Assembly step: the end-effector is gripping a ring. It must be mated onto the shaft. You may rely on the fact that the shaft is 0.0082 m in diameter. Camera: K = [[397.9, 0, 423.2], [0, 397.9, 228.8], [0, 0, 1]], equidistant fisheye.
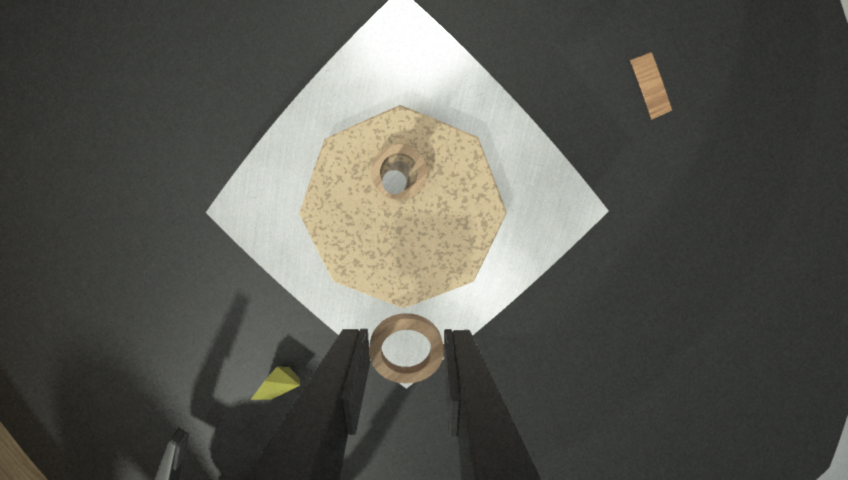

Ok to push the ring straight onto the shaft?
Not yet. Tilt the ring's tail end 3.2 degrees left and 4.9 degrees away from the camera, pivoting on its leading end. Move the ring 12 mm left and 45 mm toward the camera. Then slide it straight on.
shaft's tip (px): (394, 182)
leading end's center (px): (406, 345)
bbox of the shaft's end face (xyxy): [382, 170, 406, 194]
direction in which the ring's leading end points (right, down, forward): [-0.07, -0.20, 0.98]
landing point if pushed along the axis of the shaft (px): (409, 306)
